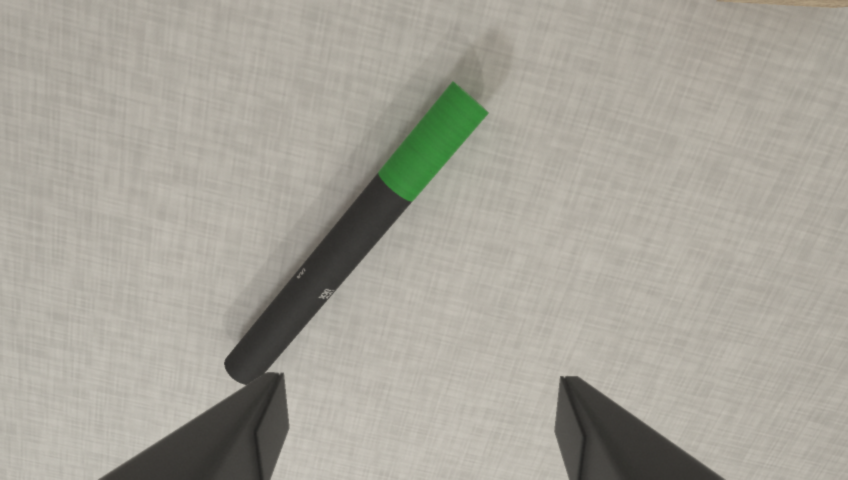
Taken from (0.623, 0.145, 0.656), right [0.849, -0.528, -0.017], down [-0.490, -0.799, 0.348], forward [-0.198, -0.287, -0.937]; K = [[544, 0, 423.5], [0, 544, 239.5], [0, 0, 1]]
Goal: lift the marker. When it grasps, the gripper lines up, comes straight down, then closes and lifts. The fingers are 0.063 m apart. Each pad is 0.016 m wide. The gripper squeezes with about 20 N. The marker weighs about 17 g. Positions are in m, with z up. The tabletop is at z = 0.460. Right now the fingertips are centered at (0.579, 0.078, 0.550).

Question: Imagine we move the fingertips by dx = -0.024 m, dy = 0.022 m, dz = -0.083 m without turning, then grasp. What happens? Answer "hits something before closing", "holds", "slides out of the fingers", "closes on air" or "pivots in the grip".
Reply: holds

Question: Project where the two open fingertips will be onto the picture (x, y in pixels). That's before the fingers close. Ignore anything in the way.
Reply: (255, 246) and (424, 248)

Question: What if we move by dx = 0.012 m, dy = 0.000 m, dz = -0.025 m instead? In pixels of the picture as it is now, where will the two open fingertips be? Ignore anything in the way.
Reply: (346, 323) and (578, 326)

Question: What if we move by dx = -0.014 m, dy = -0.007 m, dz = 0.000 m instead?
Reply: (259, 447) and (518, 450)
